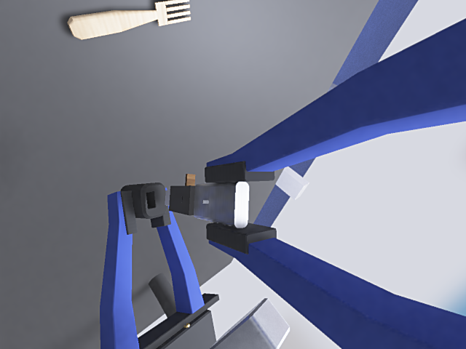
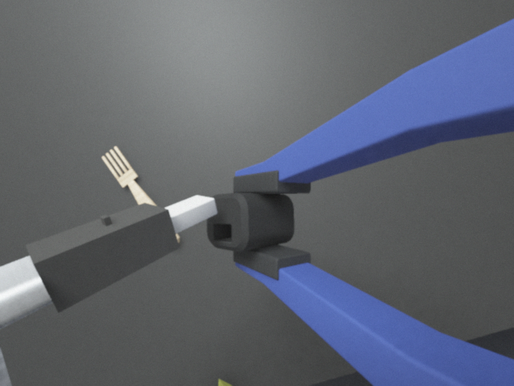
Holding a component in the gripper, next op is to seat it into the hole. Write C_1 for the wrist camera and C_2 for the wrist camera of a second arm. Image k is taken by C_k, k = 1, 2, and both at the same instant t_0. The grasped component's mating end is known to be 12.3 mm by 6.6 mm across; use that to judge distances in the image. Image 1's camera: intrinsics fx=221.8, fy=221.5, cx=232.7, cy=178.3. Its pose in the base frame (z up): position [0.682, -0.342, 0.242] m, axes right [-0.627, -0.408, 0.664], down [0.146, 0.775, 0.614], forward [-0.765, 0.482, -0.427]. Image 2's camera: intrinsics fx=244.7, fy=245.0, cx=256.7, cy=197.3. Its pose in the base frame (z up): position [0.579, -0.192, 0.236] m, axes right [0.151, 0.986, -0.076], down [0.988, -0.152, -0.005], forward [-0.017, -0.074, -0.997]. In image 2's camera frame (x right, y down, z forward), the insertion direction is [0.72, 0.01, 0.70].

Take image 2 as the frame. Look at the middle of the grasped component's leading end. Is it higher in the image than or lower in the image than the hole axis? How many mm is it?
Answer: 12.2 mm higher
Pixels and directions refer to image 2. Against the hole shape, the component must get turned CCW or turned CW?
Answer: CCW
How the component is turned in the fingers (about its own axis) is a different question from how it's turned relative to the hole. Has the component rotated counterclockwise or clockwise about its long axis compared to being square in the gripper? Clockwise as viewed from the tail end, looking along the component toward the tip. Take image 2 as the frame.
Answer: Clockwise
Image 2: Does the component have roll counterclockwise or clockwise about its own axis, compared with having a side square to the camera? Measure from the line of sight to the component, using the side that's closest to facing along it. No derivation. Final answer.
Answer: Clockwise
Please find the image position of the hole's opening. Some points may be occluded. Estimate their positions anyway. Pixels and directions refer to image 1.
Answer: x=151, y=200
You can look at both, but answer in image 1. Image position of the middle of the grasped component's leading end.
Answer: x=169, y=197
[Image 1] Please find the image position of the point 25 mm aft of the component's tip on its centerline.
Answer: x=181, y=198
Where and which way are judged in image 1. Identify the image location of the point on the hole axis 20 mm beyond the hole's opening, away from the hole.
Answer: x=167, y=199
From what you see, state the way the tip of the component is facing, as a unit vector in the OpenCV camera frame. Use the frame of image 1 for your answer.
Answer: [-0.59, 0.03, 0.81]
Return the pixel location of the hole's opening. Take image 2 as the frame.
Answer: x=221, y=232
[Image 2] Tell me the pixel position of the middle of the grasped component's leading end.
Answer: x=207, y=204
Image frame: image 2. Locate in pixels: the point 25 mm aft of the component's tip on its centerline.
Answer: x=148, y=229
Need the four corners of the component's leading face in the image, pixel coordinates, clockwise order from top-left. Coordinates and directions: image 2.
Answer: x=197, y=195, x=214, y=198, x=217, y=213, x=200, y=209
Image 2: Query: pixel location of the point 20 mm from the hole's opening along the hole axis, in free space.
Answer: x=177, y=237
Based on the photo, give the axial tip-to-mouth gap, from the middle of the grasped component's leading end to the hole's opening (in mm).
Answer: 6.8
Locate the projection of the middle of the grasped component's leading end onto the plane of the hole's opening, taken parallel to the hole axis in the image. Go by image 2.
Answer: x=220, y=203
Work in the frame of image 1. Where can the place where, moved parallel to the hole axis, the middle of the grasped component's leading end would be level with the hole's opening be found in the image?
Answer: x=163, y=197
